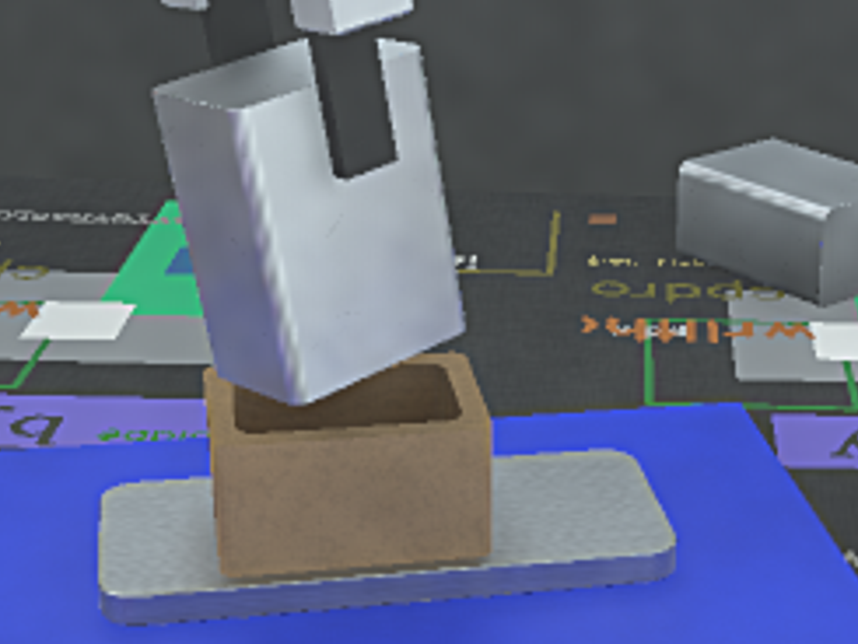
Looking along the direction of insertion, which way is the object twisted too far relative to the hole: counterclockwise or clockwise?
counterclockwise
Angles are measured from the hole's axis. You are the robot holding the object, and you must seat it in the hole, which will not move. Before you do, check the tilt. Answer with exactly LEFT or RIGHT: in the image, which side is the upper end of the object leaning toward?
LEFT
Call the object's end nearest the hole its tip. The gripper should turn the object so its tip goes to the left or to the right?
So the tip goes to the left.
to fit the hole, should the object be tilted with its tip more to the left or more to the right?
left
